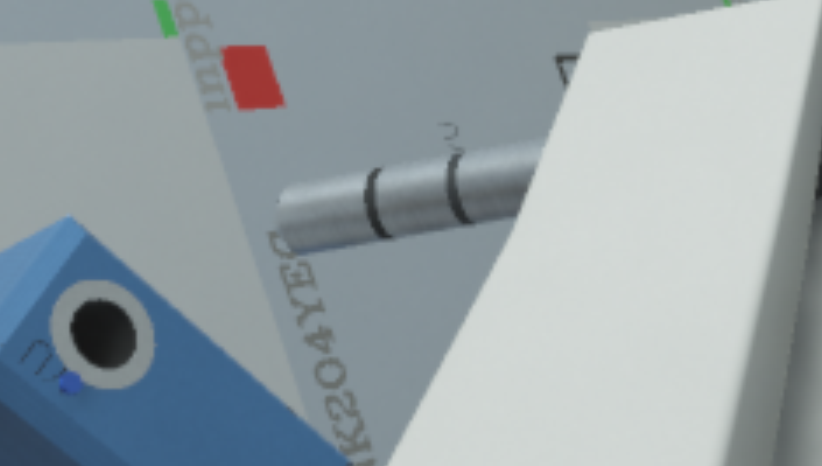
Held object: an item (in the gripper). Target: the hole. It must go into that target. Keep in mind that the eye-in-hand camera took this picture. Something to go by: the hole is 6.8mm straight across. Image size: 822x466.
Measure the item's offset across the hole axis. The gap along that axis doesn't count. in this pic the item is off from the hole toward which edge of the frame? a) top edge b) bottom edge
a
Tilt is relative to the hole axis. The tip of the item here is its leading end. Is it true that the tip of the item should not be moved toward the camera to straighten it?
Yes
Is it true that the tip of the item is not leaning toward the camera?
No
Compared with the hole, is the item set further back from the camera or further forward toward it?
Further back
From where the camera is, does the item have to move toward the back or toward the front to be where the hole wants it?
front
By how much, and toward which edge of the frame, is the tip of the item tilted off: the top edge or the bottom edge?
15° toward the top edge
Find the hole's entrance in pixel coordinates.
(104, 334)
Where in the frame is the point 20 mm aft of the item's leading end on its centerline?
(501, 183)
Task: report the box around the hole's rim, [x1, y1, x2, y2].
[70, 298, 136, 369]
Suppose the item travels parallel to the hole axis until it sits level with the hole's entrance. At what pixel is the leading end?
(121, 305)
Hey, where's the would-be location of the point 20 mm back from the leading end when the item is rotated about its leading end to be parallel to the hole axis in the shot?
(453, 138)
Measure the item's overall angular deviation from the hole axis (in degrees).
20 deg
